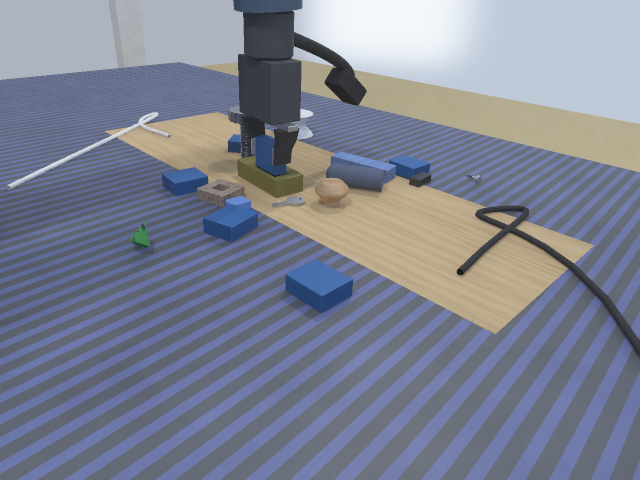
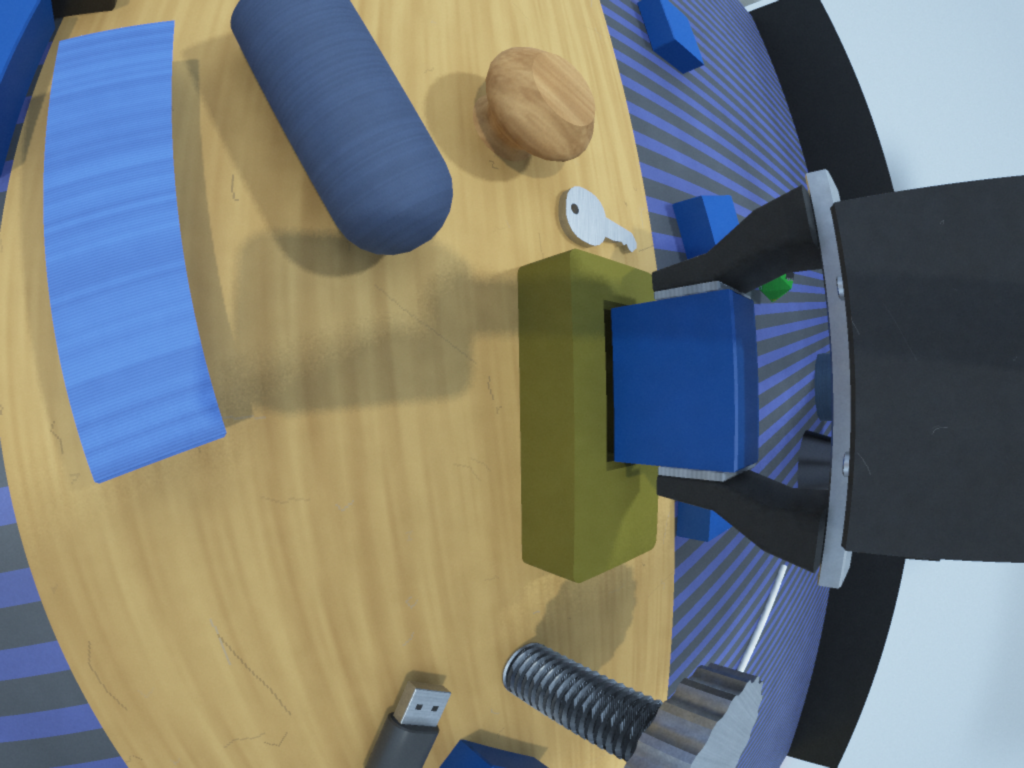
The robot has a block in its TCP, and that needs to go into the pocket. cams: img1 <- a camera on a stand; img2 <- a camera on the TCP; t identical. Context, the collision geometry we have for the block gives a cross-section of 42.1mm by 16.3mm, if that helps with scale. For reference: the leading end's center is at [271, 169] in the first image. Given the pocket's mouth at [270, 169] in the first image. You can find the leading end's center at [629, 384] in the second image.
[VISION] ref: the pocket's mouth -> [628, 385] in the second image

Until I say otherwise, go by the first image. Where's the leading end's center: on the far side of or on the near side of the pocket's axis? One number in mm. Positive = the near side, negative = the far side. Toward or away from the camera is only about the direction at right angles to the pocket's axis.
0.1
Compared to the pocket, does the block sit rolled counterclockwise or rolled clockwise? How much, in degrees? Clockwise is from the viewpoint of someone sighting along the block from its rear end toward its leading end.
0.0°
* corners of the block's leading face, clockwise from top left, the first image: [256, 165], [266, 163], [285, 173], [275, 175]
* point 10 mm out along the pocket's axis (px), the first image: [270, 161]
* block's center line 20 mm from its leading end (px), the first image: [270, 153]
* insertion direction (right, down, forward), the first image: [-0.05, 0.88, 0.48]
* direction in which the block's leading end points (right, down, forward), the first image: [-0.05, 0.88, 0.48]
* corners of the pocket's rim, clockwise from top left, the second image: [608, 307], [642, 314], [645, 455], [611, 463]
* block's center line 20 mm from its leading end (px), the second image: [690, 382]
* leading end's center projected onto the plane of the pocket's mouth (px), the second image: [628, 384]
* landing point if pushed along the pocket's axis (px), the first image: [271, 169]
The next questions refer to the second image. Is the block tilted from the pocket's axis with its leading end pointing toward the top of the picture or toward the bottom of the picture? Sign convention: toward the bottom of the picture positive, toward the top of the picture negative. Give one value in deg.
0.1
